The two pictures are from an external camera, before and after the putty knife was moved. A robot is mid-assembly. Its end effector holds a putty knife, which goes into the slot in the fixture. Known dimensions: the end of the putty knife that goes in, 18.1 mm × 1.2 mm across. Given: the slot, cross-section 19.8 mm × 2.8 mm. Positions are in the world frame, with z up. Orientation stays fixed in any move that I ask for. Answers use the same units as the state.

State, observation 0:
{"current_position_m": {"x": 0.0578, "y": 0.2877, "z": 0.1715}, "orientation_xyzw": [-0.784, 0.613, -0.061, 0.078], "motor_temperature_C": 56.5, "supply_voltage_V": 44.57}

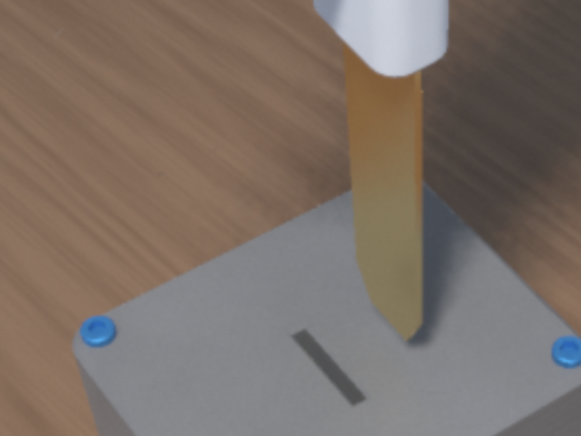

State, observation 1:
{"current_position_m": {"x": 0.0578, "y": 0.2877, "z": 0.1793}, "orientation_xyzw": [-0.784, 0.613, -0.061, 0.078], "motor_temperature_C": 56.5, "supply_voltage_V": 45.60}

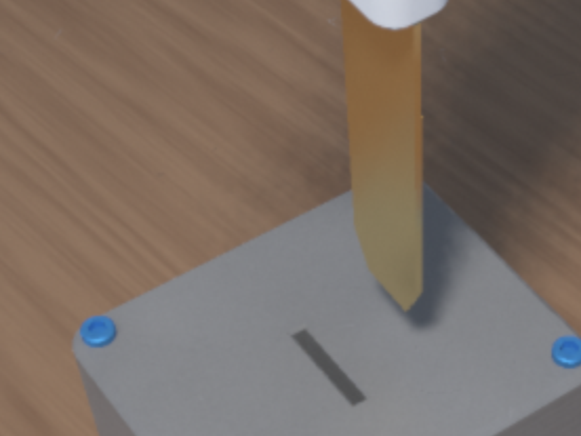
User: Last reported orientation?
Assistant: [-0.784, 0.613, -0.061, 0.078]
